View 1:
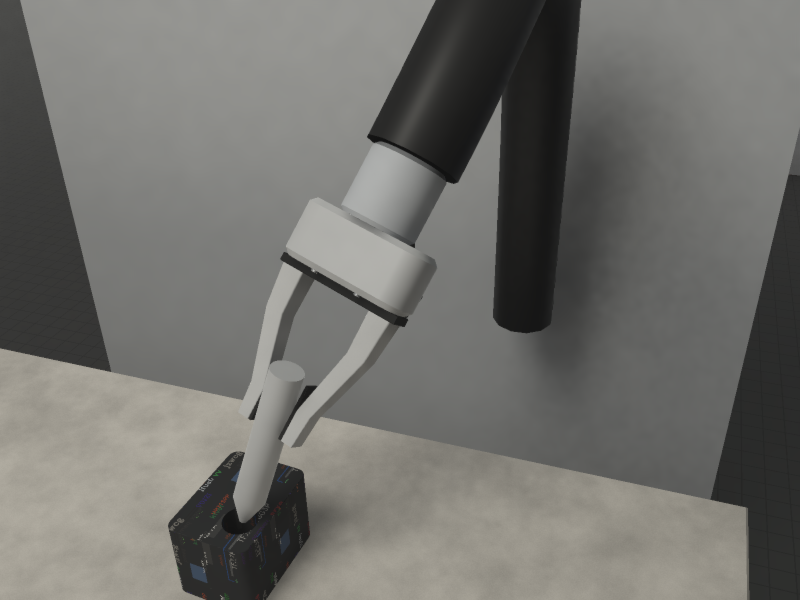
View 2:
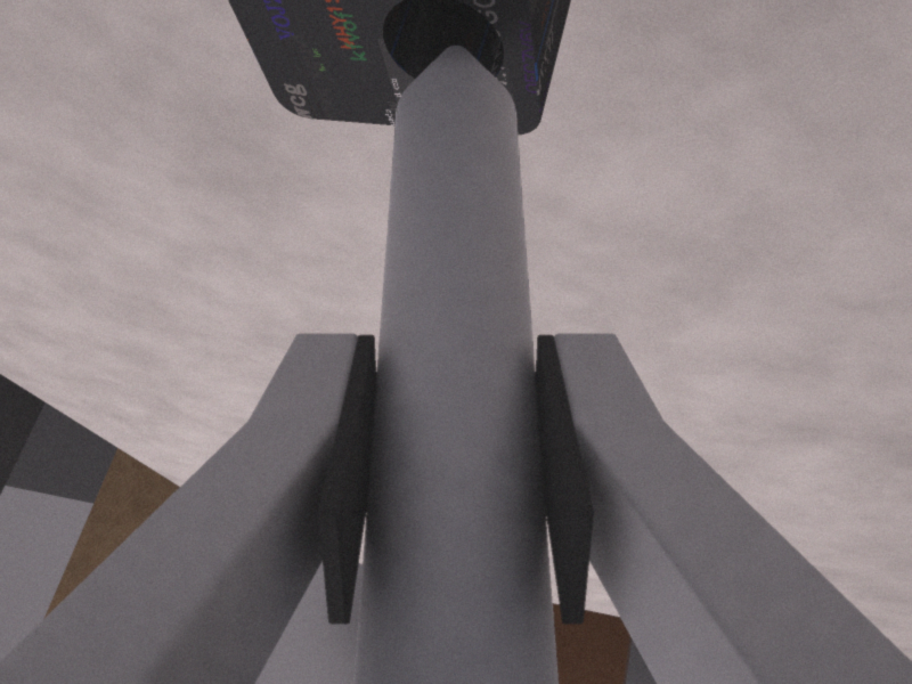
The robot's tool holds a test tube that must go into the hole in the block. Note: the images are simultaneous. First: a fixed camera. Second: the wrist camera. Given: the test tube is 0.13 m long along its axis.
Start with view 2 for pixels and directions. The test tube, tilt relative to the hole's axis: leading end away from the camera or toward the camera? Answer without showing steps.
away
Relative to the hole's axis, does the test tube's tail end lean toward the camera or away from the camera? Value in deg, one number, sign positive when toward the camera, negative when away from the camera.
16
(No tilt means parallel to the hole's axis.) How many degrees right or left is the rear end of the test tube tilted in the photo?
10° right.
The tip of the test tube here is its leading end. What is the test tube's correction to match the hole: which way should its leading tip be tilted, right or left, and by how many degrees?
Right, 10 degrees
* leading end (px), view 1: (243, 520)
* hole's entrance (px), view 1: (240, 520)
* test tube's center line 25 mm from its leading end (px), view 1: (251, 493)
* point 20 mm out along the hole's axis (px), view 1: (236, 500)
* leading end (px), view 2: (455, 57)
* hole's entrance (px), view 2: (442, 46)
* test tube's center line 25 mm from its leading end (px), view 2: (455, 132)
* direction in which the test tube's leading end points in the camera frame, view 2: [0.00, -0.78, 0.63]
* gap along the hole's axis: 2.4 mm
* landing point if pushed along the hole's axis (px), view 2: (458, 49)
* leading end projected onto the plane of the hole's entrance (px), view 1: (243, 522)
